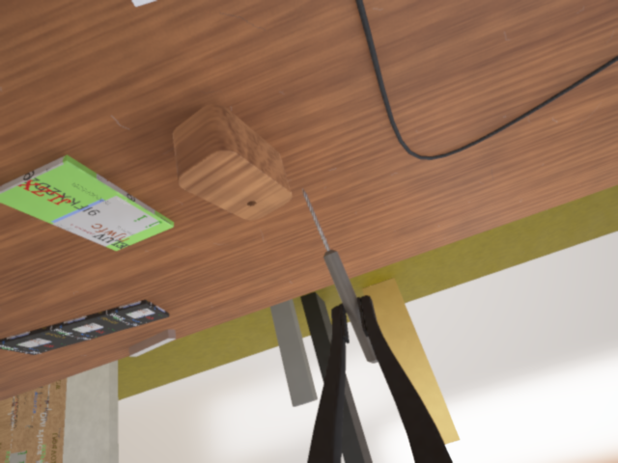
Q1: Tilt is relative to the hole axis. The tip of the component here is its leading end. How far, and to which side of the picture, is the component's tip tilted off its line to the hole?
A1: 7° to the left
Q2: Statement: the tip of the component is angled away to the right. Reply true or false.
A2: false
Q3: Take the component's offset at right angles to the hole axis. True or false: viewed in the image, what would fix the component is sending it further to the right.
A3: False
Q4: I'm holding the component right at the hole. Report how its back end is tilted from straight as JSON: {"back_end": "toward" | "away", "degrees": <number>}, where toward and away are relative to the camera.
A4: {"back_end": "away", "degrees": 20}
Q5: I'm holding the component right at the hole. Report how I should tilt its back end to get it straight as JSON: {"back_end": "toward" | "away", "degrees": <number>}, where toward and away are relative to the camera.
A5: {"back_end": "toward", "degrees": 20}
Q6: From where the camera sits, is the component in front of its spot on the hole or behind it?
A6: in front
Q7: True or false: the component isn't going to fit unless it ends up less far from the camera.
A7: False
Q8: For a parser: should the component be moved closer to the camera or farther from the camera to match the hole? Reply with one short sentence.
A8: It should be moved farther from the camera.
